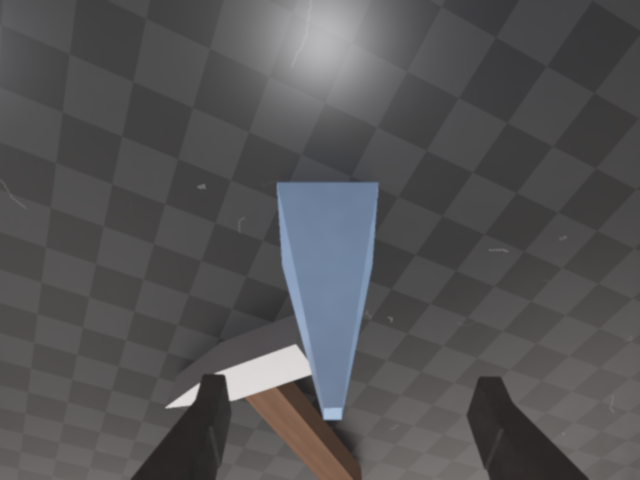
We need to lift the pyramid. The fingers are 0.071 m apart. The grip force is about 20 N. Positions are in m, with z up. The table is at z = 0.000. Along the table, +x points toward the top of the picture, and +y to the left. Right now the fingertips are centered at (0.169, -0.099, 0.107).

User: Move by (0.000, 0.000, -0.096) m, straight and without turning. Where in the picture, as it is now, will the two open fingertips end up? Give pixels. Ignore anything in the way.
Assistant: (266, 229) and (410, 231)

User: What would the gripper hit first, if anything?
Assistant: The pyramid
